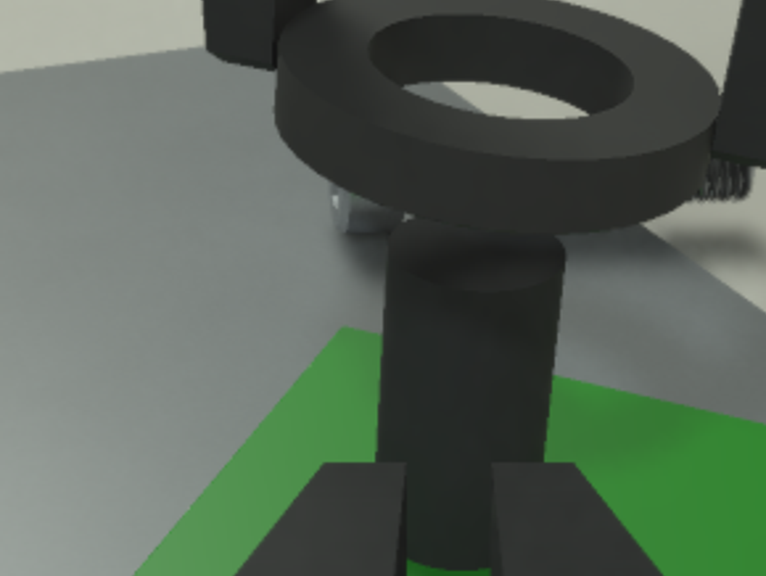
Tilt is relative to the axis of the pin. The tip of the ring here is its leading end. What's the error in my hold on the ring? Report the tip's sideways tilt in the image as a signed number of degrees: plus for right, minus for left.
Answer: -3°
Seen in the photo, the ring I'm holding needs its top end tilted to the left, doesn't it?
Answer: Yes
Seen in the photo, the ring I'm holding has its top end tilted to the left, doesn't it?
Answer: No
